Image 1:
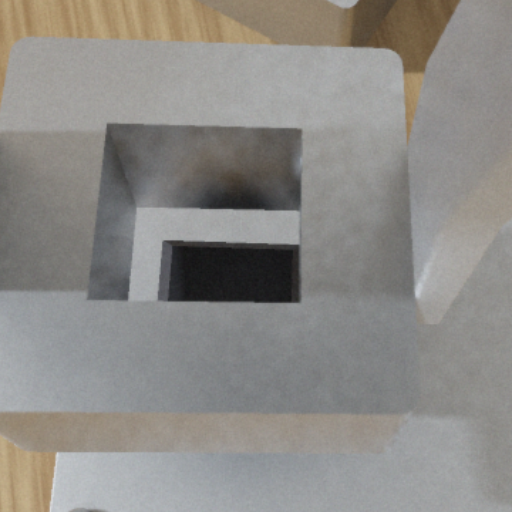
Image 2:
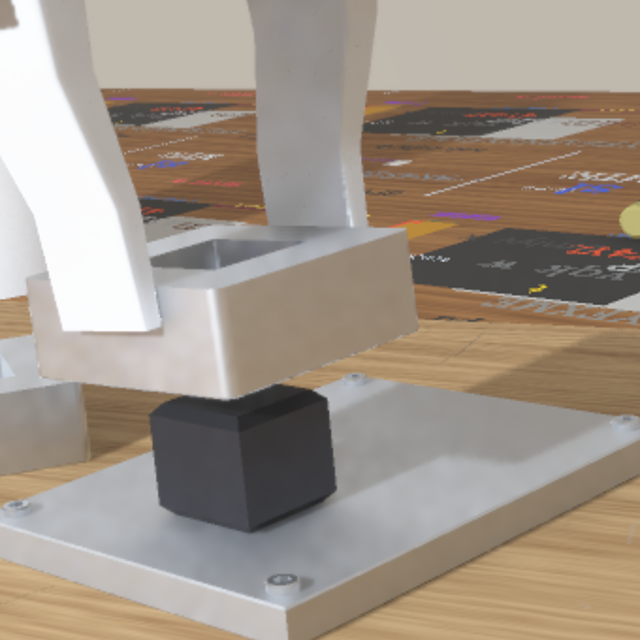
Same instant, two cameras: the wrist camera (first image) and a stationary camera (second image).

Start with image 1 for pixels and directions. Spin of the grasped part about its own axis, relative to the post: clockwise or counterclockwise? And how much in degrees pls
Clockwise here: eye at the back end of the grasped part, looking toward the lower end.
counterclockwise, 1°

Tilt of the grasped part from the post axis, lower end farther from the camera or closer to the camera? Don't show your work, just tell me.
closer

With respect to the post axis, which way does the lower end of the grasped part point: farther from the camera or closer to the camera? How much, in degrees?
closer, 2°

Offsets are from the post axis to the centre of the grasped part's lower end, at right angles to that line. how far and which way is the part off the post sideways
1.4 mm left

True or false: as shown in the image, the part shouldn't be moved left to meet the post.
True
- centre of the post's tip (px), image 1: x=229, y=303
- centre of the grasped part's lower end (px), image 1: x=215, y=281
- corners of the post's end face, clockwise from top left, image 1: x=172, y=245, x=292, y=249, x=289, y=363, x=163, y=359
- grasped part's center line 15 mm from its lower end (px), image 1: x=203, y=223
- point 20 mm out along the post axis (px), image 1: x=216, y=239
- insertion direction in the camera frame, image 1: [-0.05, 0.29, 0.96]
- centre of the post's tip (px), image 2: x=236, y=395
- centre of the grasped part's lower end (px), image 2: x=227, y=353
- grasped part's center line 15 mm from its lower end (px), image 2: x=216, y=270
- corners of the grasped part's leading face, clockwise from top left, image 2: x=34, y=377, x=224, y=314, x=424, y=328, x=231, y=401
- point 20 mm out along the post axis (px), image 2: x=224, y=286
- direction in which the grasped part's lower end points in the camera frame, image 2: [0.14, 0.98, 0.12]
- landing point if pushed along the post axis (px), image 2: x=232, y=398
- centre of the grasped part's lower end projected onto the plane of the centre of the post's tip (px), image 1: x=220, y=304

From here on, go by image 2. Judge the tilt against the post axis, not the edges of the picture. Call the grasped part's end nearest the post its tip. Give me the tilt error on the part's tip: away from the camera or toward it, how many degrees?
Toward the camera, 2°
